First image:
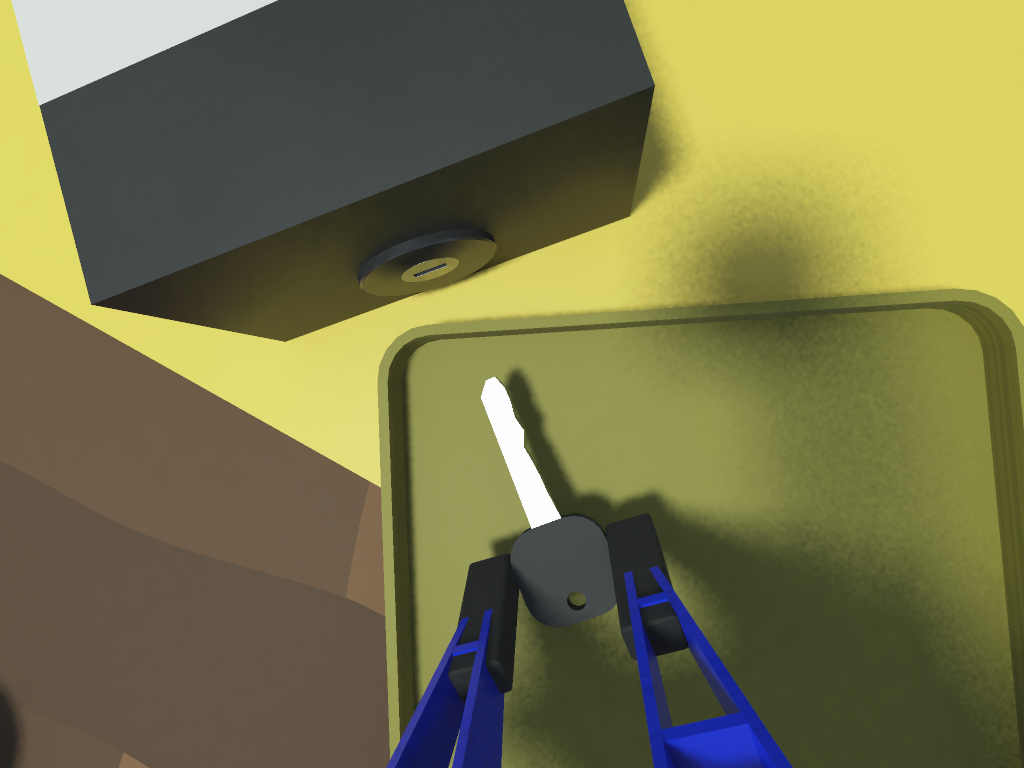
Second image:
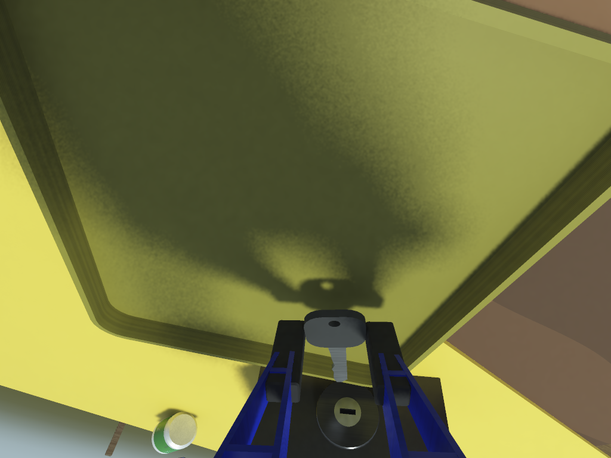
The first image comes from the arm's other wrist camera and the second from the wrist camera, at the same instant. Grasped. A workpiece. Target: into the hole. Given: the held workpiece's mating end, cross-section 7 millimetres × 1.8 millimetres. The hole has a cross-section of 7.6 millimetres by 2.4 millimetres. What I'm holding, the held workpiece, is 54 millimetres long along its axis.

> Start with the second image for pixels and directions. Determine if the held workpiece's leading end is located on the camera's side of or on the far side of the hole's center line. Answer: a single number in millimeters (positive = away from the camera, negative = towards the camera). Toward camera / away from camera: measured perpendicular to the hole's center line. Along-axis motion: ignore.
+4

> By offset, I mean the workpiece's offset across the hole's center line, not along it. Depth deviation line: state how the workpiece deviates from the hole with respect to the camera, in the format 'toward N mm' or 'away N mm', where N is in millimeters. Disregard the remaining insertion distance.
away 4 mm

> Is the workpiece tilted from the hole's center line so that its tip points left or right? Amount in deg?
Right, 3°

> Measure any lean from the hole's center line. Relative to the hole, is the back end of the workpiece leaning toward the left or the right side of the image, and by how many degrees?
Toward the left side, 3 degrees

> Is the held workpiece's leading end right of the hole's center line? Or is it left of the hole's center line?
Left

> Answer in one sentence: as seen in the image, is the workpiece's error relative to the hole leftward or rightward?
Its error is leftward.

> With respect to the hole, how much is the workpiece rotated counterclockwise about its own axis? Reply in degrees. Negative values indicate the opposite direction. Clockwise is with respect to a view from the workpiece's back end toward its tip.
+3

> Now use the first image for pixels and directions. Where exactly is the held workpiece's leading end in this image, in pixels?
(491, 378)

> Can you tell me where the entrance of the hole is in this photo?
(430, 270)

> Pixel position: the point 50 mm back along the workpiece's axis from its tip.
(576, 597)

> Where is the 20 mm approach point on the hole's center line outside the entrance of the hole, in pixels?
(458, 356)

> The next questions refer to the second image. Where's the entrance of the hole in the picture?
(347, 411)

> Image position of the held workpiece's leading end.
(339, 379)

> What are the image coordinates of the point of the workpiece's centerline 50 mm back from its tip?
(334, 320)

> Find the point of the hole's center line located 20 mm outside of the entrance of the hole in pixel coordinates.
(349, 396)

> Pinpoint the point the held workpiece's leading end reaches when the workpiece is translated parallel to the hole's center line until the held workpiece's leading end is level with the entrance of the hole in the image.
(338, 401)

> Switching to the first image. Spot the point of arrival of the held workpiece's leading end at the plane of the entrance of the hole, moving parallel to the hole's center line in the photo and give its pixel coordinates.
(455, 267)

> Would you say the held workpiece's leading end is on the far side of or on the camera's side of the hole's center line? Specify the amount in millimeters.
Far side, 3 mm

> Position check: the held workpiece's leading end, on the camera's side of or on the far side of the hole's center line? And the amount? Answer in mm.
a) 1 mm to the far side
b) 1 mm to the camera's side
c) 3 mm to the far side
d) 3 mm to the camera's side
c
